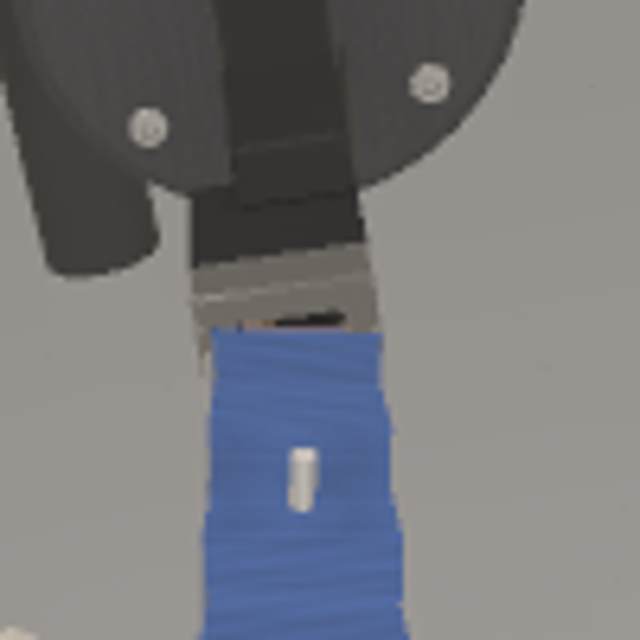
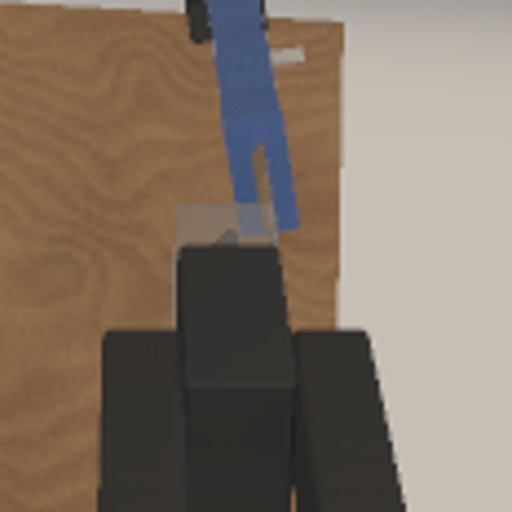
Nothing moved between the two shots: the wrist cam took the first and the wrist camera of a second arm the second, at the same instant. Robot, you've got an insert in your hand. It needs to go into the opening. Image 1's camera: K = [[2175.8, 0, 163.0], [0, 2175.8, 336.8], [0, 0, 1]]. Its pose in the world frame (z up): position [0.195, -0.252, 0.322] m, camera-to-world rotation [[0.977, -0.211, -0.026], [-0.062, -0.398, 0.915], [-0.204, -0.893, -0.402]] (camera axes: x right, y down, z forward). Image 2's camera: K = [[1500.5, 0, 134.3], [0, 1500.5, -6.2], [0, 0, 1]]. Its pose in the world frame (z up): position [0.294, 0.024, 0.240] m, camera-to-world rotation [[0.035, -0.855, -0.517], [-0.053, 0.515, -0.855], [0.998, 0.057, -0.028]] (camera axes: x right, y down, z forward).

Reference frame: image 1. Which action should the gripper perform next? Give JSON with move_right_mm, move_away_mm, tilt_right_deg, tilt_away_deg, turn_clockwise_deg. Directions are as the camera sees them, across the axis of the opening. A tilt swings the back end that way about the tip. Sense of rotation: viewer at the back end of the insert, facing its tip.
{"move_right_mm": -0.6, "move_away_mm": 4.8, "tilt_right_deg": 2, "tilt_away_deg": -1, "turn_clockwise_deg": -10}
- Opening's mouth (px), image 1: [288, 331]
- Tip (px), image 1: [295, 332]
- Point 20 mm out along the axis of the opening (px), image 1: [300, 448]
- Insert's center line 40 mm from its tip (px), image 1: [302, 621]
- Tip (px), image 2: [266, 205]
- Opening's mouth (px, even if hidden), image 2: [222, 272]
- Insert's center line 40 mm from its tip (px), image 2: [236, 27]
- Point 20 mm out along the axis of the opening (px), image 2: [212, 154]
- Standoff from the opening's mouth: 9.6 mm
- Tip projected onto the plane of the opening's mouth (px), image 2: [274, 265]
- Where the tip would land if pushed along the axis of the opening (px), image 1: [289, 280]
